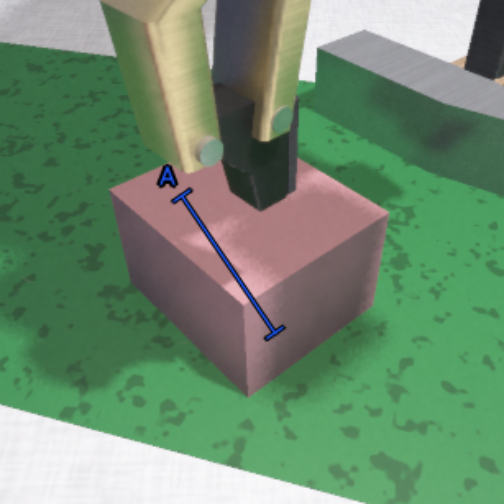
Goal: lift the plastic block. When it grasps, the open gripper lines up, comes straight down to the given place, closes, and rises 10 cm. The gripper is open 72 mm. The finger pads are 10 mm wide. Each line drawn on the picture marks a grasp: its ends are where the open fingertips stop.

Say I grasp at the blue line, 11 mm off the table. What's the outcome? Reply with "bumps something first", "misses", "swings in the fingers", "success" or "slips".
bumps something first
